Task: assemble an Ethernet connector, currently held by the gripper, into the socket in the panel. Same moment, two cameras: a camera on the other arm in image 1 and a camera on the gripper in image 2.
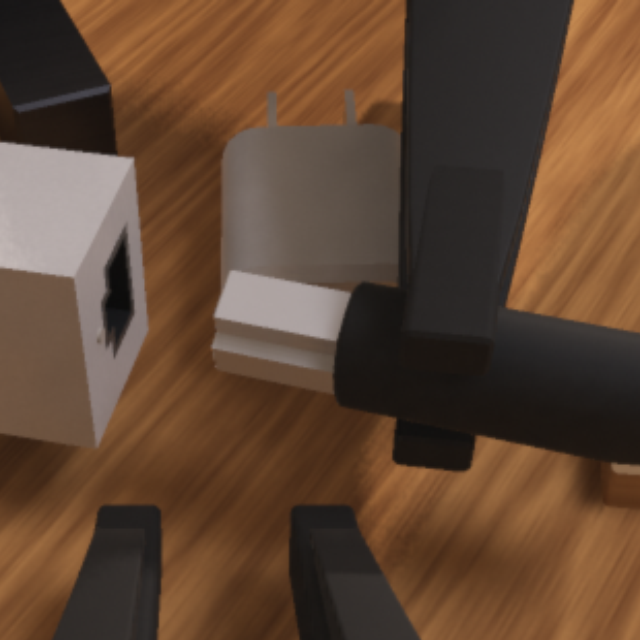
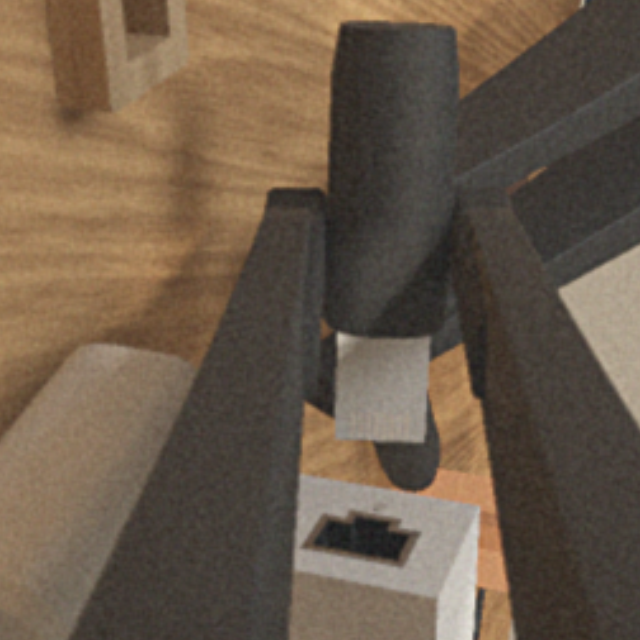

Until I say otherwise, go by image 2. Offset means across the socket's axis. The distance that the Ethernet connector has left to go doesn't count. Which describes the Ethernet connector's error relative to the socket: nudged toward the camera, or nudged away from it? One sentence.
It's nudged away from the camera.
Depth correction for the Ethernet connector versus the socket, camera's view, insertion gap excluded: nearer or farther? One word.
nearer
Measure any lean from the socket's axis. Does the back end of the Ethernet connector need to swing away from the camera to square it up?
No
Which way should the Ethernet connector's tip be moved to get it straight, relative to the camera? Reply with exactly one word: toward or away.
away
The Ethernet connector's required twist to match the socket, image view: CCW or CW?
CW
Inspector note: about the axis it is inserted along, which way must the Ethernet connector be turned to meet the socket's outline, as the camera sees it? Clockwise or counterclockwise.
clockwise
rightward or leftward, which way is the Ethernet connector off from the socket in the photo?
rightward
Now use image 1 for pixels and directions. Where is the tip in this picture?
[226, 320]
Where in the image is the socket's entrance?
[119, 291]
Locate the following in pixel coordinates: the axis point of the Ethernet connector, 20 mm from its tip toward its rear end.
[389, 352]
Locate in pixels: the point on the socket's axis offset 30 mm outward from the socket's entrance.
[358, 325]
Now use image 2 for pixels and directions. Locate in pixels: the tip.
[378, 431]
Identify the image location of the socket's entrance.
[361, 540]
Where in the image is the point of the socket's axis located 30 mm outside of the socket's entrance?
[365, 332]
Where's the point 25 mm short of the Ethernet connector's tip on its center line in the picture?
[387, 248]
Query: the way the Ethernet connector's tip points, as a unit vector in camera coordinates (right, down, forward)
[-0.04, 0.97, 0.25]
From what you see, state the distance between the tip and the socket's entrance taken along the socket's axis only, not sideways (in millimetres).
14.6
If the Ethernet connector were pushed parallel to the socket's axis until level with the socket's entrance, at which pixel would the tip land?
[376, 527]
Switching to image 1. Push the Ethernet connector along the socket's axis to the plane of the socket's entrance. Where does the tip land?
[110, 303]
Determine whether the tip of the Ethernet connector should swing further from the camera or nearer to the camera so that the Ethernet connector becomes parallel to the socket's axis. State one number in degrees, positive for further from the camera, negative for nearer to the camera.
-3
